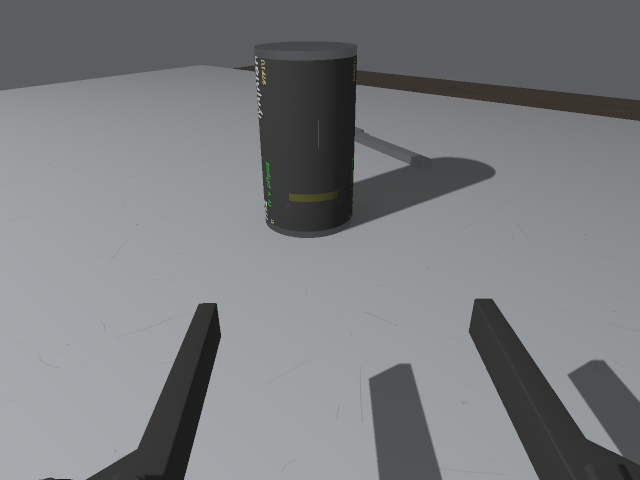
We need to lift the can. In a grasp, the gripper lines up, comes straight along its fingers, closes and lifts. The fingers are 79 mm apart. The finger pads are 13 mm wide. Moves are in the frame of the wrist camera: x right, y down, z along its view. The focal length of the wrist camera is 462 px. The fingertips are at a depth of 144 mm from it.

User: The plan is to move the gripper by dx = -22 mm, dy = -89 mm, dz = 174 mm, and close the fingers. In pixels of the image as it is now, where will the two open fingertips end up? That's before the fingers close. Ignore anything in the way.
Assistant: (242, 146) and (356, 145)

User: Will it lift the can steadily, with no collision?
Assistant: Yes.

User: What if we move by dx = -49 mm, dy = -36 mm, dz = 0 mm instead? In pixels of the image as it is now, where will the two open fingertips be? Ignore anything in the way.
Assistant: (61, 204) and (314, 200)

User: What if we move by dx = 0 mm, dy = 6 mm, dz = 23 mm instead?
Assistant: (234, 327) and (451, 323)
